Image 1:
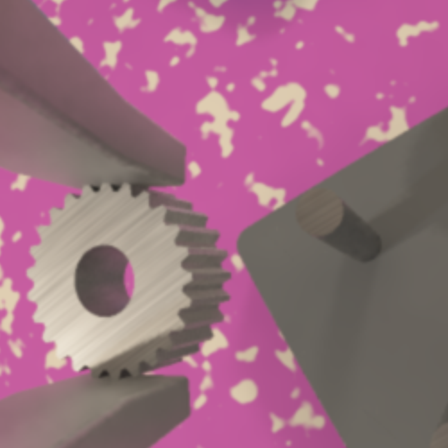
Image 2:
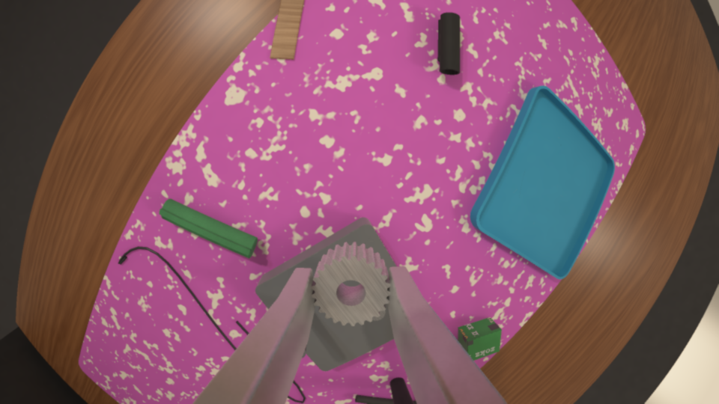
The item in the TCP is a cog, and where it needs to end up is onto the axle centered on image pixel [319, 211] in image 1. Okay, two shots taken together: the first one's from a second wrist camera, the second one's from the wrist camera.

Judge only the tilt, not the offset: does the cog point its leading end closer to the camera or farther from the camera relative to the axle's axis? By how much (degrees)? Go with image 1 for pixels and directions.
farther, 2°
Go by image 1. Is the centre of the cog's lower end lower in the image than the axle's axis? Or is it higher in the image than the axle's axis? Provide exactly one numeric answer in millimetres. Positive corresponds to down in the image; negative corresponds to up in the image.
+21.9
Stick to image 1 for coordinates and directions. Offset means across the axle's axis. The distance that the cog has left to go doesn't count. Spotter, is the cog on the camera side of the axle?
No
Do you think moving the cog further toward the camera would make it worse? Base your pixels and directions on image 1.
No
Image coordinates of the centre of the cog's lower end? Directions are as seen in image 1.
[151, 279]
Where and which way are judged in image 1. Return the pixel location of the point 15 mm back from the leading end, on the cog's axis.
[110, 280]
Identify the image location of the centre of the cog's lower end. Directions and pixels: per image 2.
[351, 275]
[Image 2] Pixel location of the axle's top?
[376, 313]
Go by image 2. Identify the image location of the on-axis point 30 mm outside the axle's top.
[386, 348]
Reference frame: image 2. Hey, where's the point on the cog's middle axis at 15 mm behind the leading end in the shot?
[351, 290]
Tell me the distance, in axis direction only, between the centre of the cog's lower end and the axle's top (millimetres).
12.0 mm
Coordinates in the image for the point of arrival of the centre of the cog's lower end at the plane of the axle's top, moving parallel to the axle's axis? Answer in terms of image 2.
[350, 265]
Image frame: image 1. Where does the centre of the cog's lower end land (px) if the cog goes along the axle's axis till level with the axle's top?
[179, 283]
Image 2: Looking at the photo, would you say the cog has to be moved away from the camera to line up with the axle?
Yes
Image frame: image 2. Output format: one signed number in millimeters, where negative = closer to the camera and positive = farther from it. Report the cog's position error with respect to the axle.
-30.4
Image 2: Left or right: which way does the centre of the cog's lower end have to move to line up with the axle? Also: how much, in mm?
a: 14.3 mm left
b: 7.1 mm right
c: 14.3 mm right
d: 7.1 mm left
b
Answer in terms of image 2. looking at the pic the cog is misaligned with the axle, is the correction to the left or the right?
to the right
